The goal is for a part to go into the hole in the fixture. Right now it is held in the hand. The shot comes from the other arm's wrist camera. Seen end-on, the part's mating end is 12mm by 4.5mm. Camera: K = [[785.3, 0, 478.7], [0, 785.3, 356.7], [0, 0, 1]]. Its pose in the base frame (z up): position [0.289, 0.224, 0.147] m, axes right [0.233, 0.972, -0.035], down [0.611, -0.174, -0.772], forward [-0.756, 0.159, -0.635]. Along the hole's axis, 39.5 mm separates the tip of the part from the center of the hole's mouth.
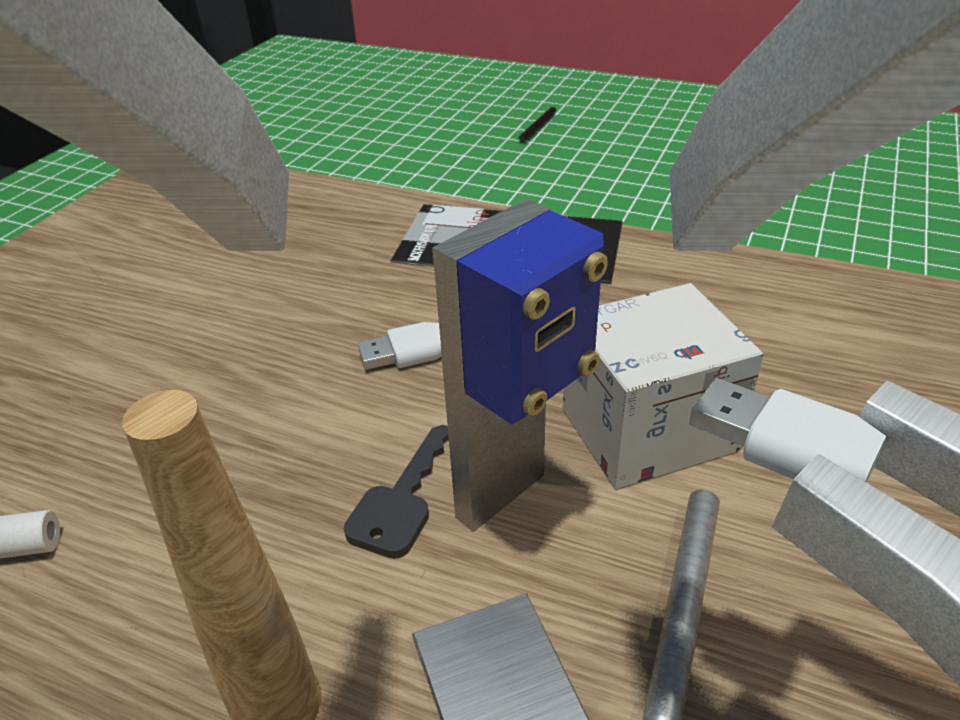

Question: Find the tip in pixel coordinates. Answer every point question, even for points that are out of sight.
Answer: [702, 401]
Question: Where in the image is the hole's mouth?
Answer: [555, 329]
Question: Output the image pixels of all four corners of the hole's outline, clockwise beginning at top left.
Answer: [537, 332], [573, 309], [572, 325], [537, 349]
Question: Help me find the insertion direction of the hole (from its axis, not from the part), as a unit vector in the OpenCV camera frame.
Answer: [-0.70, -0.44, 0.57]
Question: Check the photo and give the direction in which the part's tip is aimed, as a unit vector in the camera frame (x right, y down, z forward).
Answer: [-0.80, -0.33, 0.50]
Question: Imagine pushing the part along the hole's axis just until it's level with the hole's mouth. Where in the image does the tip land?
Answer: [555, 321]
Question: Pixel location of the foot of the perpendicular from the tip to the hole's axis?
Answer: [700, 409]
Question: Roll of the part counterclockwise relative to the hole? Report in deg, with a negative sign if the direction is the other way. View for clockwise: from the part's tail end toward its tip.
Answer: -1.5
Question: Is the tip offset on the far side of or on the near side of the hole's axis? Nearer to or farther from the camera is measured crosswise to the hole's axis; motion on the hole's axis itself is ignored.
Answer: near side
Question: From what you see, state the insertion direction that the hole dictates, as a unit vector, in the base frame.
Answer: [-0.86, -0.51, 0.00]
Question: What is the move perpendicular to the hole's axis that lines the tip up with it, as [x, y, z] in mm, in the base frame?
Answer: [0.0, 0.0, -2.3]
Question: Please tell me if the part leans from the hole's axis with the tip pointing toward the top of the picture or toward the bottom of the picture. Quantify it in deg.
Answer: down, 8.0°
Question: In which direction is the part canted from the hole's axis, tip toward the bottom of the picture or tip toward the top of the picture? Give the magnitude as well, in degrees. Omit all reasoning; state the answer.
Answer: down, 8.0°
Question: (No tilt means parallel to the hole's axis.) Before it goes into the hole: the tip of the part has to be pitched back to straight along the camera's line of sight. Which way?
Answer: Away from the lens
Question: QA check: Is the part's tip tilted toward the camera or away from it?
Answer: The tip is tilted 5.2° toward the camera.
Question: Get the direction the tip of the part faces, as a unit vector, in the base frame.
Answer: [-0.76, -0.64, -0.04]
